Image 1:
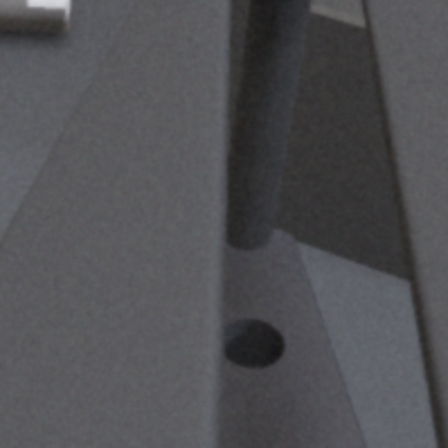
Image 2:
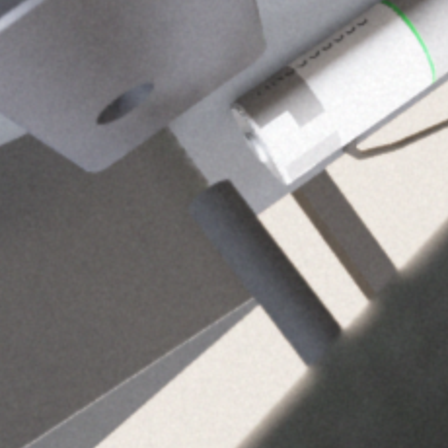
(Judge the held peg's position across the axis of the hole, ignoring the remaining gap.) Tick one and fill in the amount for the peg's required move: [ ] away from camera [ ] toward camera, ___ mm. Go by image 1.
Toward camera, 2.9 mm
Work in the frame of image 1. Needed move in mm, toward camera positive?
2.9 mm
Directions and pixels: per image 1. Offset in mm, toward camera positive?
-2.9 mm
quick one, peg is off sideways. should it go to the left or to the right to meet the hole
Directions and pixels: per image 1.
to the right
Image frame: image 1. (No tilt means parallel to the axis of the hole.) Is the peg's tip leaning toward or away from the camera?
It's leaning away from the camera.
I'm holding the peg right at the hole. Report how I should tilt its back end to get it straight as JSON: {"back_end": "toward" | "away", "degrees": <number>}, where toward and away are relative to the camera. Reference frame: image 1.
{"back_end": "away", "degrees": 9}
